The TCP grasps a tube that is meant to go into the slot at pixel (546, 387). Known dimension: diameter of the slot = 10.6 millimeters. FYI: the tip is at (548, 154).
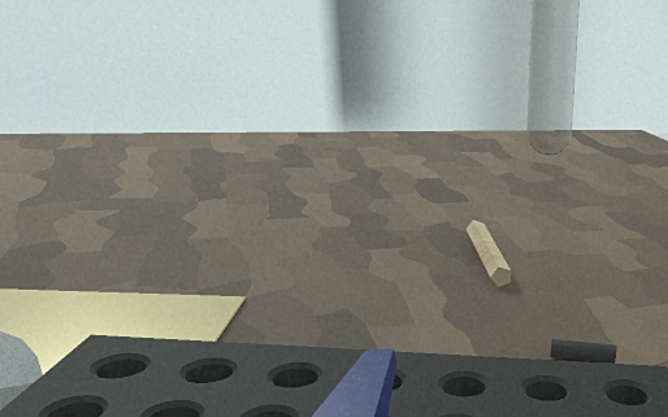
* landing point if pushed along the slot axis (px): (534, 367)

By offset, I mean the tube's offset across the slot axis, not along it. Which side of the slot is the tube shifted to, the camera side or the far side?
The far side, 10.3 mm.

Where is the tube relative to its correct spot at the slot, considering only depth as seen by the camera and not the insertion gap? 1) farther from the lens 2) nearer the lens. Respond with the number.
1

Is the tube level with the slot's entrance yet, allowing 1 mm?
no
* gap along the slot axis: 55.2 mm
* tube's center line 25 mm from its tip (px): (553, 33)
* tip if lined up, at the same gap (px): (563, 166)
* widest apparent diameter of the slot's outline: 42 px
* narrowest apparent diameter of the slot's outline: 21 px
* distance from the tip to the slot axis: 10.9 mm
